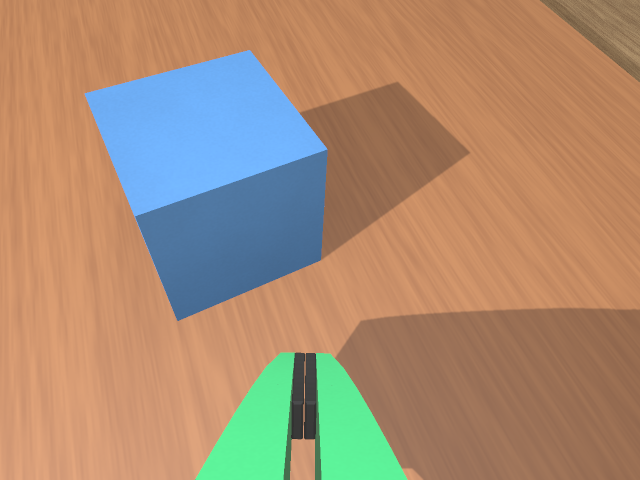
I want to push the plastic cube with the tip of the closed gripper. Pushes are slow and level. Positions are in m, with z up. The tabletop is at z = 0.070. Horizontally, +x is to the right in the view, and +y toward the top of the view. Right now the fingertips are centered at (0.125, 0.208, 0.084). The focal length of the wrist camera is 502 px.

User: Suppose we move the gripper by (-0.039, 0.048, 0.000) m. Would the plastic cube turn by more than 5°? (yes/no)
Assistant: yes

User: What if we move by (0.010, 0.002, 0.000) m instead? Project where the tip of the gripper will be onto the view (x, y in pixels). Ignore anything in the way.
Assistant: (345, 362)

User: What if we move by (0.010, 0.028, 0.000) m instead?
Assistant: (343, 274)

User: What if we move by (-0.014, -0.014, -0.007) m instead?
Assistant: (244, 435)
